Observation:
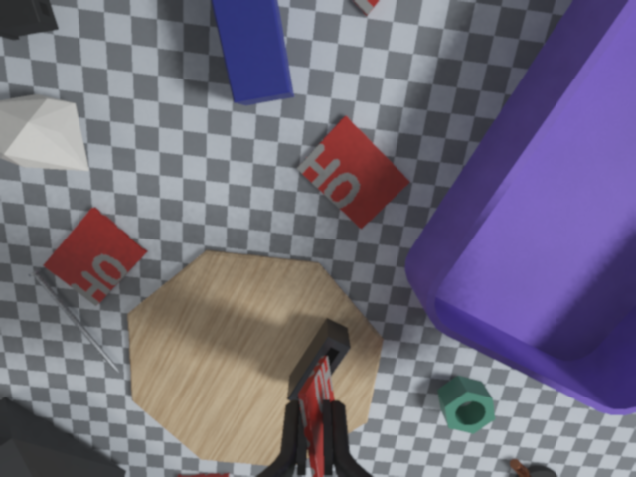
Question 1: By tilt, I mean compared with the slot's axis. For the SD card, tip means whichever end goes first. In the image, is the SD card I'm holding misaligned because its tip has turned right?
Yes
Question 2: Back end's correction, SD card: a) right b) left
a
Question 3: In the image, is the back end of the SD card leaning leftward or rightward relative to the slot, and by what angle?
Leftward, 12°
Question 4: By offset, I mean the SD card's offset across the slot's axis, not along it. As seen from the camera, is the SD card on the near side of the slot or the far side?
far
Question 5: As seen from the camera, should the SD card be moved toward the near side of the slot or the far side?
near
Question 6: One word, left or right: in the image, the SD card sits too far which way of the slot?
right
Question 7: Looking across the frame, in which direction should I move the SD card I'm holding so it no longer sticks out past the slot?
To the left.
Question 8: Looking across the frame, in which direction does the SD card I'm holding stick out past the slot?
To the right.
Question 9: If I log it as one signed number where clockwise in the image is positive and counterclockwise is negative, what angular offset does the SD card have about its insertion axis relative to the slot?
-41°
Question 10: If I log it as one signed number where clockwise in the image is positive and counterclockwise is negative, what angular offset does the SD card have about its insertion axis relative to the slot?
-41°
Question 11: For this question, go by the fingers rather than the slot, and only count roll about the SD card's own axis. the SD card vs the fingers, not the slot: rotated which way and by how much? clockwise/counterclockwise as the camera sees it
counterclockwise, 10°
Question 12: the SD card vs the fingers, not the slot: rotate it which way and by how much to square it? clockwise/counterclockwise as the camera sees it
clockwise, 10°
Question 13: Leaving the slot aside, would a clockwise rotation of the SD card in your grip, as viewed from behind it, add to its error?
No
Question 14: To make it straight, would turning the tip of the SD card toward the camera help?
Yes
